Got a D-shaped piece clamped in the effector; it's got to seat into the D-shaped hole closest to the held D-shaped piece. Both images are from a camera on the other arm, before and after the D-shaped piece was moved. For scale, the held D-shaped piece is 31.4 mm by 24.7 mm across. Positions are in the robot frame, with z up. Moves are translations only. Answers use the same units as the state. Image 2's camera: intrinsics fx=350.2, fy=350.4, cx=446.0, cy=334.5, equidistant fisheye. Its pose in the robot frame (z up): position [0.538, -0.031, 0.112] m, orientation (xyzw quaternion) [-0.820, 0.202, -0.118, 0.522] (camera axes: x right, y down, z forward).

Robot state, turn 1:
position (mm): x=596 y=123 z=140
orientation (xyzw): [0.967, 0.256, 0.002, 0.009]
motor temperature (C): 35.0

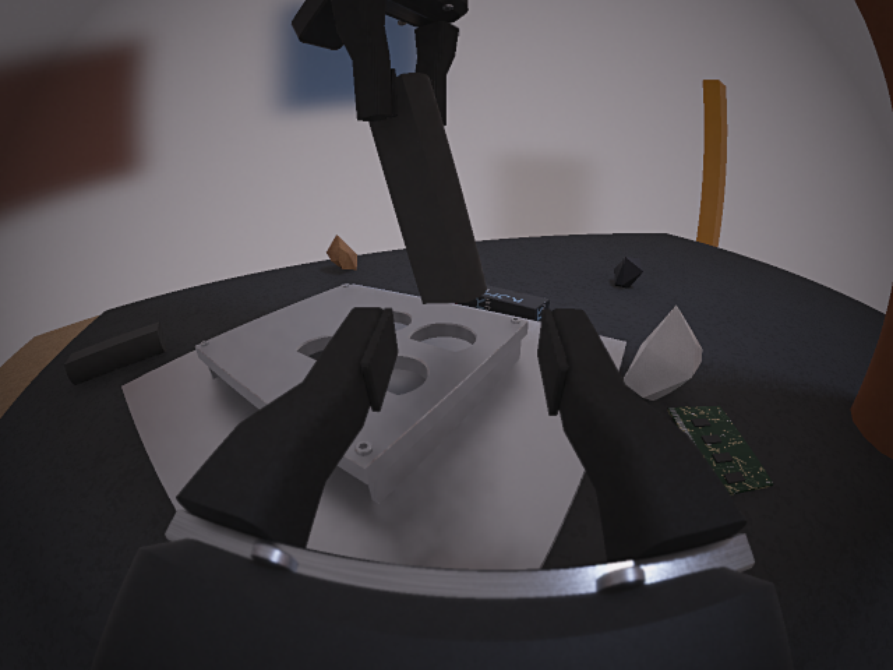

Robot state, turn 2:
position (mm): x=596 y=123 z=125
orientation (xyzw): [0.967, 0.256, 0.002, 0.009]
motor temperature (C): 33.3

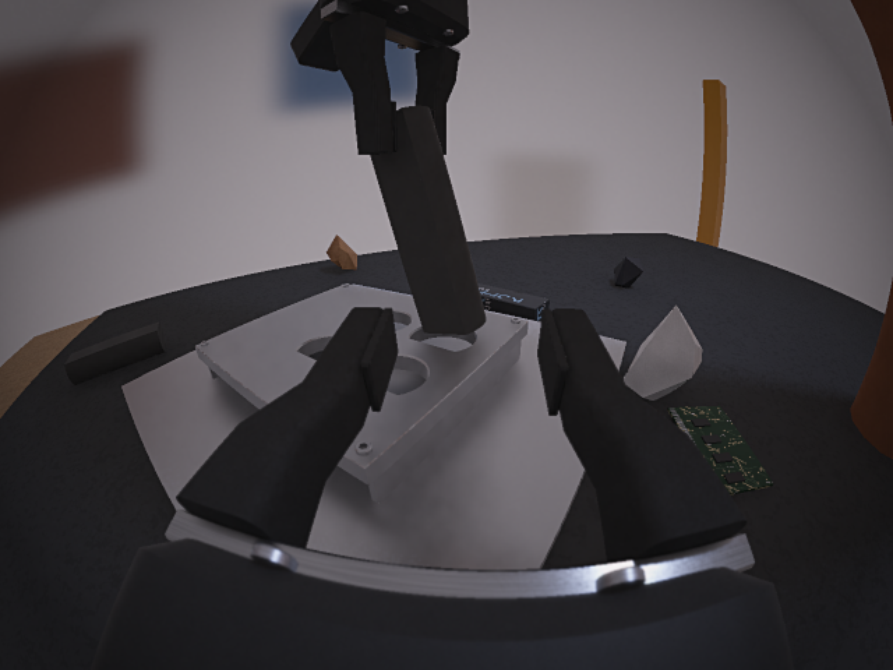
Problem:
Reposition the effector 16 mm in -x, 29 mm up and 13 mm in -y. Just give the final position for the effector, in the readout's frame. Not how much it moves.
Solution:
x=580 y=110 z=154
